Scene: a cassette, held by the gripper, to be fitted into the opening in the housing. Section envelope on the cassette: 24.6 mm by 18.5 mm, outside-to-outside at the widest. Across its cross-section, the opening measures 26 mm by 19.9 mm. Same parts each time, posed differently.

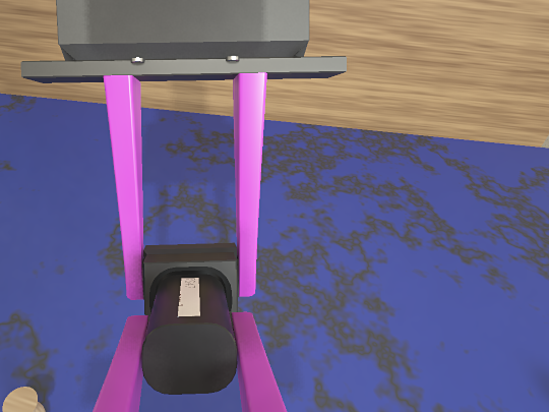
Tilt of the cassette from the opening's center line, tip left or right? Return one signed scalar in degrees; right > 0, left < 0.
0.0
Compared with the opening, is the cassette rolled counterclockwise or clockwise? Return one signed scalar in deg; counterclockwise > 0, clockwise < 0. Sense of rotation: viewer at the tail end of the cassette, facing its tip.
0.0
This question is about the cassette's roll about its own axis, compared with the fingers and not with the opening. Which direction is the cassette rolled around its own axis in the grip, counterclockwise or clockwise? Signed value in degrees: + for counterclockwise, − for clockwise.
0.0
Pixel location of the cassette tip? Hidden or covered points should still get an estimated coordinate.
(190, 299)
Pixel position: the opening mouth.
(190, 299)

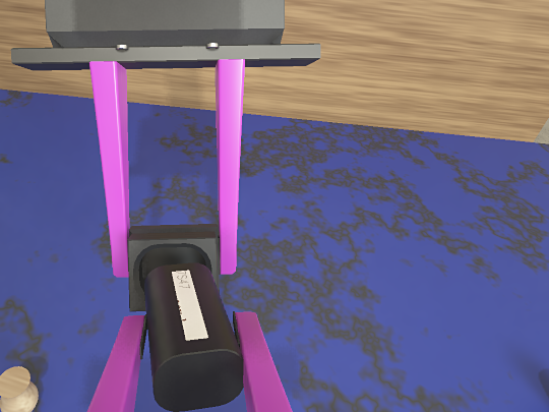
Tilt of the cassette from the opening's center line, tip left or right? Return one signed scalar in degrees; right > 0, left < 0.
-11.1
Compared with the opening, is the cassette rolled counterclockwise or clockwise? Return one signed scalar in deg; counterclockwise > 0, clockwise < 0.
0.0
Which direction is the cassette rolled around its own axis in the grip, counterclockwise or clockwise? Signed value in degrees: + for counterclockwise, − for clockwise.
-1.2
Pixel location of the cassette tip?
(178, 286)
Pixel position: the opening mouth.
(172, 274)

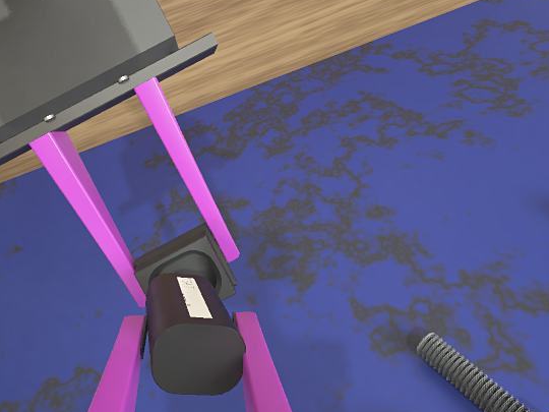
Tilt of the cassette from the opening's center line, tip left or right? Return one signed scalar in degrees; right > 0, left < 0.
-8.3
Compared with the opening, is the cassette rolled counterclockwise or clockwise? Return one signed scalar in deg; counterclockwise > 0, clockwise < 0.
-35.5
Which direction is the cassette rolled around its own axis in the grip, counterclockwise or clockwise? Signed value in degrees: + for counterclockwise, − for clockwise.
-9.0
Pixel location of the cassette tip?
(180, 299)
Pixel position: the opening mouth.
(185, 283)

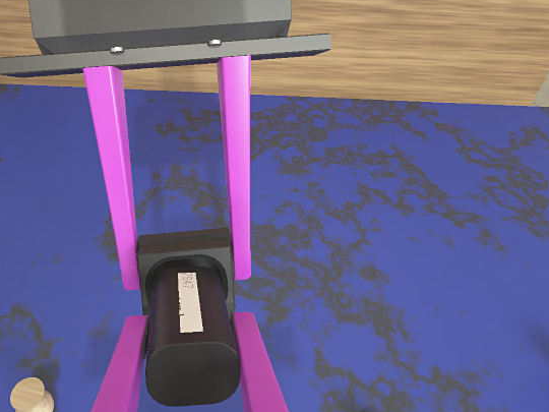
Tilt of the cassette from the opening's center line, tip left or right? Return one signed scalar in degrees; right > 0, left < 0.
-2.2
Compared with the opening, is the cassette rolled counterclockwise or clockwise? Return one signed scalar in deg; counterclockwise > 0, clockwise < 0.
-3.5
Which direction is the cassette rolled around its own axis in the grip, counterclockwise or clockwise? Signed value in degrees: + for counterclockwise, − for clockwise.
-0.3
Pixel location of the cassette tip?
(186, 290)
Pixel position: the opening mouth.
(186, 287)

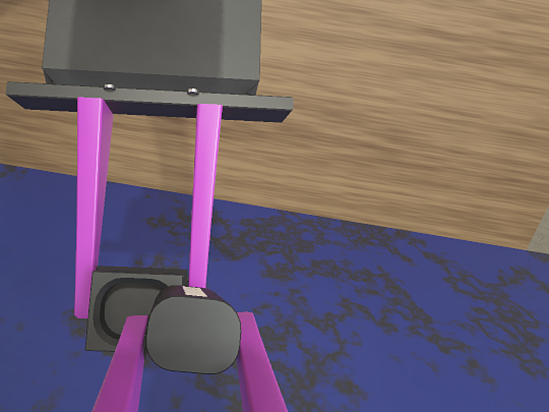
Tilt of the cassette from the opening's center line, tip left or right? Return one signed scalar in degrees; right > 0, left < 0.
-2.1
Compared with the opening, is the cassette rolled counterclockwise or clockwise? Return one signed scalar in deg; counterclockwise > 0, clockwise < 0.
-3.5
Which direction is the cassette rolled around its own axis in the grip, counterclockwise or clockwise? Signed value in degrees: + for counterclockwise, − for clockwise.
-7.5
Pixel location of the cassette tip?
(187, 313)
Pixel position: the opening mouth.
(135, 312)

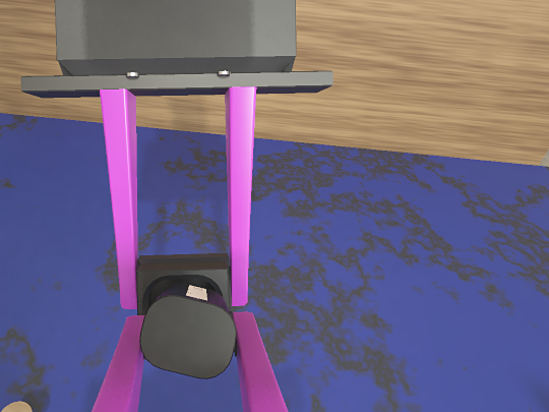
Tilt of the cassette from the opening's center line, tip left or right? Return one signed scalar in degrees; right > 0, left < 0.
1.3
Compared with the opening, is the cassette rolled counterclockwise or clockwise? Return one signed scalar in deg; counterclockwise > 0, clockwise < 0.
-14.8
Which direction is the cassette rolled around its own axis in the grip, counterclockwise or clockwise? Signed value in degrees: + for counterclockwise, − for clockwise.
-14.8
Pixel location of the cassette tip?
(191, 311)
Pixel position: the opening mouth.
(183, 307)

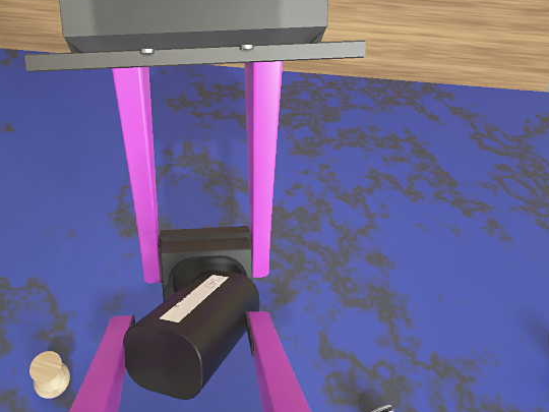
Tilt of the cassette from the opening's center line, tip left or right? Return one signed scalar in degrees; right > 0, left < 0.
27.2
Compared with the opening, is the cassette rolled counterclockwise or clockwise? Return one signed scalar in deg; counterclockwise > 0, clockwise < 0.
0.1
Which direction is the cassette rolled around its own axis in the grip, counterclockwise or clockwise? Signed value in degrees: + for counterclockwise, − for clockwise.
0.7
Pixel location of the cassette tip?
(226, 296)
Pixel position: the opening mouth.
(207, 286)

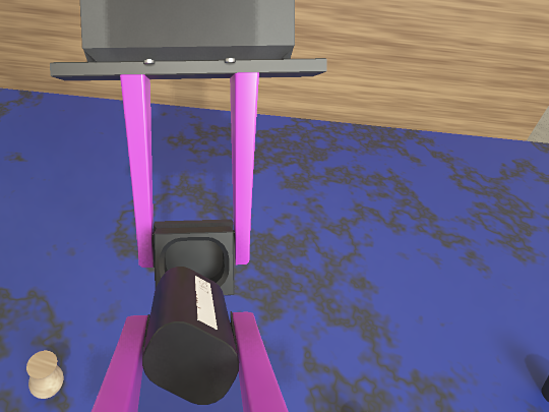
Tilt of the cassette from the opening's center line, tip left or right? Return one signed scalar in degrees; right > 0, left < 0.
-1.0
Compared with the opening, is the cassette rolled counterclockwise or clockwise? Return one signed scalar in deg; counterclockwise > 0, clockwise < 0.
-30.6
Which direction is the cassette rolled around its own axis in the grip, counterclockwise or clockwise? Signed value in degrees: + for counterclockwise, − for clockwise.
-30.7
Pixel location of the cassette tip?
(189, 296)
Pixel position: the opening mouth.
(194, 264)
